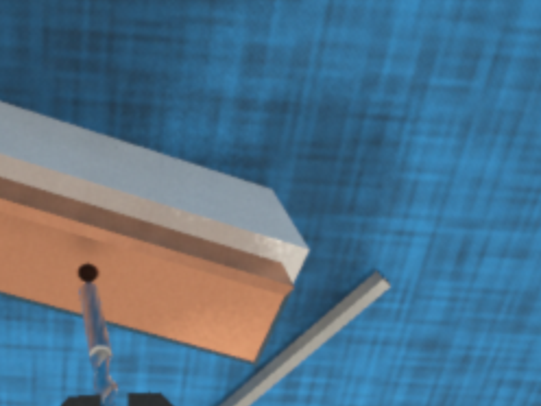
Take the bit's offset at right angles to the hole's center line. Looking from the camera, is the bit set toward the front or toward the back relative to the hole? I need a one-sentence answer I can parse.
It is set toward the front.
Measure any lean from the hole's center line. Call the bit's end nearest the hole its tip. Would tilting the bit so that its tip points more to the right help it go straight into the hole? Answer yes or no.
yes
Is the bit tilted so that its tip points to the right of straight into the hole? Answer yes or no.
no
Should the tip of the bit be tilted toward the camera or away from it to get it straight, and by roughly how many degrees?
Away from the camera, 2°
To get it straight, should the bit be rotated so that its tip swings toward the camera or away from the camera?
Away from the camera
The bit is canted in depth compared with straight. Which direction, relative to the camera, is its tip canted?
Toward the camera
